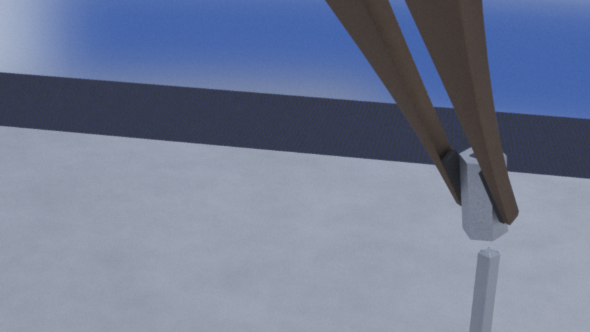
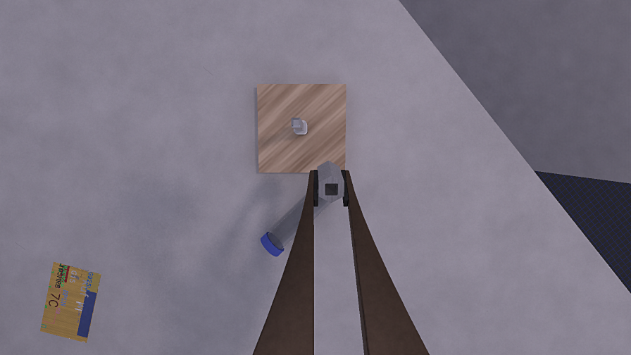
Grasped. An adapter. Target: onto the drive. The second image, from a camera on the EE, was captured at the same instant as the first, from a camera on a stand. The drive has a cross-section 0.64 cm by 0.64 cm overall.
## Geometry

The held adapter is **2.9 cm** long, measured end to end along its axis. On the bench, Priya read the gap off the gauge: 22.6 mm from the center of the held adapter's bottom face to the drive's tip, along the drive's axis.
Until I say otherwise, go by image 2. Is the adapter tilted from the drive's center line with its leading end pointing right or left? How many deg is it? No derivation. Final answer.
left, 1°
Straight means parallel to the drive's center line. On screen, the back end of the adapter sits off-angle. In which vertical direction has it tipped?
Down
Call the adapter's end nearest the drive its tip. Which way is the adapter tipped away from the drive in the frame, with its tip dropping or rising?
rising
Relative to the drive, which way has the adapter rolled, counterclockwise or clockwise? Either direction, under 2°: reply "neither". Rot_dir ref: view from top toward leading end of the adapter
neither
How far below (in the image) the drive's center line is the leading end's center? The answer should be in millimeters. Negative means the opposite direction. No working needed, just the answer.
+31
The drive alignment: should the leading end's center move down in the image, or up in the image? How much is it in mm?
up, 31 mm
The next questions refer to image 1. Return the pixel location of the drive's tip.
(489,250)
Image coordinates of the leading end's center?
(485,230)
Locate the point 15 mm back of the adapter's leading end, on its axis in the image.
(483,192)
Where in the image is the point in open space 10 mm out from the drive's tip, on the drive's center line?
(492,226)
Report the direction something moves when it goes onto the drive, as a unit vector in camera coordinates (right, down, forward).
[-0.04, 0.95, 0.31]
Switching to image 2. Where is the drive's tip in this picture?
(295,122)
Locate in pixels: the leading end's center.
(328,172)
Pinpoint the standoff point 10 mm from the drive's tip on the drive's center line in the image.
(295,121)
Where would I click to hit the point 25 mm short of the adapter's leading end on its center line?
(331,186)
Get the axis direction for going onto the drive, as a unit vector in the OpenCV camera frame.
[0.00, -0.11, 0.99]
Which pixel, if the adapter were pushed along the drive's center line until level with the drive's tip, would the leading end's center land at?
(326,169)
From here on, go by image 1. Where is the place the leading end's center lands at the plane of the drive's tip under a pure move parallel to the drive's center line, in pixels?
(478,290)
